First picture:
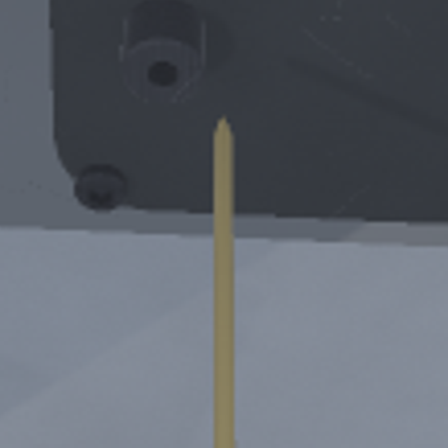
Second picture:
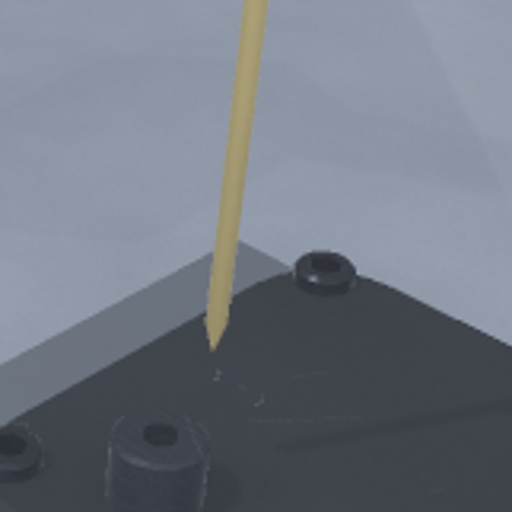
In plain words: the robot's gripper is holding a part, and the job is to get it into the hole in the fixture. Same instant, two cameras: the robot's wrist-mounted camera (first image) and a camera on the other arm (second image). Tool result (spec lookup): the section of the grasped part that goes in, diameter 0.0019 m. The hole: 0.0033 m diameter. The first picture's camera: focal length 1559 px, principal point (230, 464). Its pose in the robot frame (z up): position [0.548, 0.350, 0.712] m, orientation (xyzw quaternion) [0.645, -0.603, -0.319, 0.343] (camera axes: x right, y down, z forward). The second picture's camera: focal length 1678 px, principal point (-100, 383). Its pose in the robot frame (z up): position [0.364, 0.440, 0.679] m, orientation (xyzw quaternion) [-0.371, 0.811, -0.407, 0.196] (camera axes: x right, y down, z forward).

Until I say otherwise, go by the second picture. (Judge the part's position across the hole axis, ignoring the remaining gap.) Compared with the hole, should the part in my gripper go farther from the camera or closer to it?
It should go closer to the camera.

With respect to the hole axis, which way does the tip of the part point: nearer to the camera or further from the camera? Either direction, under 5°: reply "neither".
neither

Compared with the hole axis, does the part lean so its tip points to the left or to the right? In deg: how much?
0°
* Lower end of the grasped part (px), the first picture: (222, 117)
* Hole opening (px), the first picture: (163, 74)
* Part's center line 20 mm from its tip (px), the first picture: (223, 267)
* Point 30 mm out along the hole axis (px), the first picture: (155, 297)
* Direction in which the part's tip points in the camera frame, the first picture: [-0.01, -0.83, 0.56]
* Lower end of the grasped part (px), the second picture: (213, 349)
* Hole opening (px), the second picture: (160, 435)
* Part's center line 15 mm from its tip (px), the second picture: (231, 197)
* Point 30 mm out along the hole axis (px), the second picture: (190, 123)
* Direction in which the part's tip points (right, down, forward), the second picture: [0.01, 0.81, 0.59]
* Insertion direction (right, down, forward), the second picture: [0.02, 0.81, 0.59]
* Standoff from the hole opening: 6.1 mm
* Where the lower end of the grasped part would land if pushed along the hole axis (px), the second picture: (206, 405)
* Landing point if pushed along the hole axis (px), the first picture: (222, 75)
